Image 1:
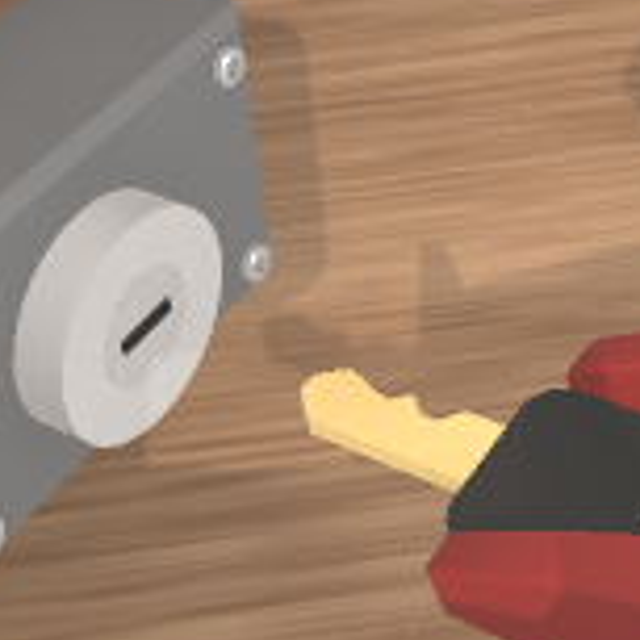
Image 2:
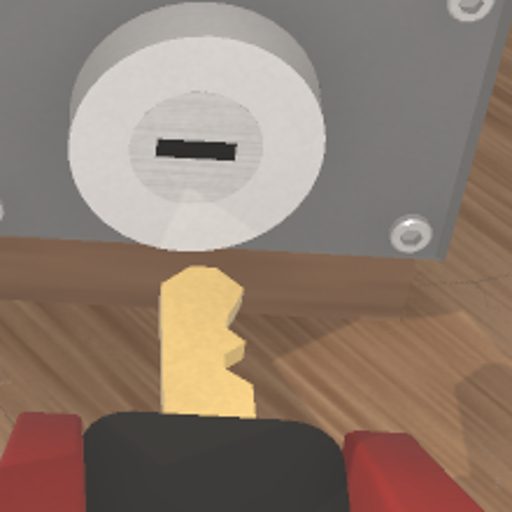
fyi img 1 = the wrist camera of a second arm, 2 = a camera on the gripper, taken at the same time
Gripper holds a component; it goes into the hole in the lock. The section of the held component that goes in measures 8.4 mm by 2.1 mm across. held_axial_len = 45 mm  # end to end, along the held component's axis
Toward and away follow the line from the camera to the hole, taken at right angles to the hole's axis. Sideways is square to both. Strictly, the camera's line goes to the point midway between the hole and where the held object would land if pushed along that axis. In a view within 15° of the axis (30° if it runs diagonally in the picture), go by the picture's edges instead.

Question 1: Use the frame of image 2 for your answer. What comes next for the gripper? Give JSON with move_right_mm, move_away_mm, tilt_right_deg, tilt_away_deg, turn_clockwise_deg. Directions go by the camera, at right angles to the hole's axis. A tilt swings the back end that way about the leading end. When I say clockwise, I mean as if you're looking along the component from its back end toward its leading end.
{"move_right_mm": 0.0, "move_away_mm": 0.0, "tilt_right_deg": 0, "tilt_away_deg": 0, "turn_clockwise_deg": 0}
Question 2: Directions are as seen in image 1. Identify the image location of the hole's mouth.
(146, 325)
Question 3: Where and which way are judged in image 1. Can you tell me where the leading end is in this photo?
(307, 389)
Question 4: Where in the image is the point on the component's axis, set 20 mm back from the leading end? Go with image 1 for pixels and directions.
(472, 455)
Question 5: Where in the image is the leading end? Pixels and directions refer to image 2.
(202, 275)
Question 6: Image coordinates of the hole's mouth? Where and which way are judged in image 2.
(196, 149)
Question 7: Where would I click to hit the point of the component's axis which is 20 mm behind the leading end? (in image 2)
(208, 413)
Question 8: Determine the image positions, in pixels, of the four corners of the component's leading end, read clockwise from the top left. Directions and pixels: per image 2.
(190, 266), (216, 267), (213, 284), (188, 282)
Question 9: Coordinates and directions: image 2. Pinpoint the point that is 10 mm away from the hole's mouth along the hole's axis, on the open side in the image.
(198, 206)
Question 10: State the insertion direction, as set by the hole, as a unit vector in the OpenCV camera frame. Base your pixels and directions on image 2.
[0.05, -0.74, 0.68]
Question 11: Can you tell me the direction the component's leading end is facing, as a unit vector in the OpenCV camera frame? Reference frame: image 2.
[0.05, -0.74, 0.68]
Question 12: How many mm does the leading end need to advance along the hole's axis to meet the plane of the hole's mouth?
21 mm
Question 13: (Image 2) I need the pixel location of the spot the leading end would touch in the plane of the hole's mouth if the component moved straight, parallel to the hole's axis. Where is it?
(196, 149)
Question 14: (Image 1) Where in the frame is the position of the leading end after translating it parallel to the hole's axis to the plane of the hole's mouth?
(146, 325)
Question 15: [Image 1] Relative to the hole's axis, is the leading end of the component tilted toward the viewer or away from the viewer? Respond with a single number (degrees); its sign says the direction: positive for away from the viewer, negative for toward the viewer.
0.0
